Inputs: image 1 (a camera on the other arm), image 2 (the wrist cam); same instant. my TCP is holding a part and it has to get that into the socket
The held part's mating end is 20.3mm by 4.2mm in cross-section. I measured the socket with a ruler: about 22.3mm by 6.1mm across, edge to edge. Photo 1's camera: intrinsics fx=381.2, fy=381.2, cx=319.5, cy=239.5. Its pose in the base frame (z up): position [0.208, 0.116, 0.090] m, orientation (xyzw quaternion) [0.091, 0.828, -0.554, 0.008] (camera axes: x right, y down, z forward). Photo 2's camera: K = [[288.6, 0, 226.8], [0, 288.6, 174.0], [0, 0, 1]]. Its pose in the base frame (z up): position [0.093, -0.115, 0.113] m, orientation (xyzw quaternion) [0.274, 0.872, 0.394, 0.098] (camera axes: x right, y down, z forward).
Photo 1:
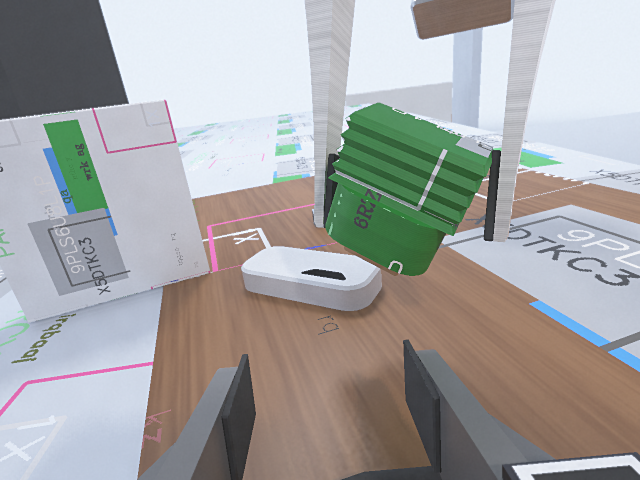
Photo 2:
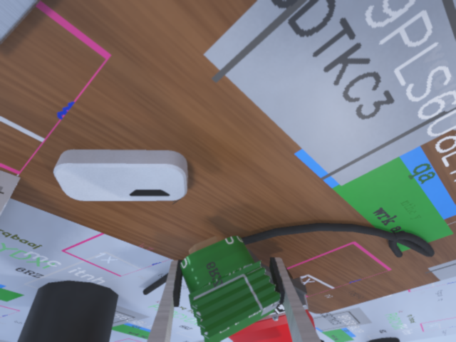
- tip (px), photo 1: [371, 260]
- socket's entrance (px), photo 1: [324, 273]
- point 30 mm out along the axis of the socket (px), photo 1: [316, 209]
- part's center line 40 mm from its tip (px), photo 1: [416, 152]
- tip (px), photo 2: [204, 242]
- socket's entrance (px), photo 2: [149, 192]
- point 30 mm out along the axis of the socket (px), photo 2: [140, 241]
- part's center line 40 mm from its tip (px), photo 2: [237, 310]
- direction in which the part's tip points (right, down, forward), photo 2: [-0.44, -0.69, 0.57]
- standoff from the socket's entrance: 20.0 mm
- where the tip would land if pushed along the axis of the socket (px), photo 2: [205, 212]
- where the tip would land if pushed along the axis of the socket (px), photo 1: [374, 309]
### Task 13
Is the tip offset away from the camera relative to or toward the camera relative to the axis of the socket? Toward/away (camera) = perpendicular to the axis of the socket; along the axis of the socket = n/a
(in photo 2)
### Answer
away
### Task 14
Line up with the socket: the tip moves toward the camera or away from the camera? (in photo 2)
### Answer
toward
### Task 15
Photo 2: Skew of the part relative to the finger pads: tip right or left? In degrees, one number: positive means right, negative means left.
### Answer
-23.7
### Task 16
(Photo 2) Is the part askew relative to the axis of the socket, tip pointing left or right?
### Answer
left
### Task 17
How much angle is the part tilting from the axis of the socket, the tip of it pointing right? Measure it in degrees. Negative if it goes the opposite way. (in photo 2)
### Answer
-23.7
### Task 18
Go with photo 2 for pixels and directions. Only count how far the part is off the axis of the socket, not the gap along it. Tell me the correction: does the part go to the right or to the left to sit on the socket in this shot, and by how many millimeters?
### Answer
To the left, 32.7 millimeters
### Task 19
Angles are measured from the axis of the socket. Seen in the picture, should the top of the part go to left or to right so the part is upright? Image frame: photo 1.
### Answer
left
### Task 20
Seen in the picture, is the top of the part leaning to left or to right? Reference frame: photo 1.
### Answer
right
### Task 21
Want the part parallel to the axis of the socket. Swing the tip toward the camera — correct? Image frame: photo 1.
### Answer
yes
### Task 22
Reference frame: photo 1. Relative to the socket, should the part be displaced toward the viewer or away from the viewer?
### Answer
Away from the viewer
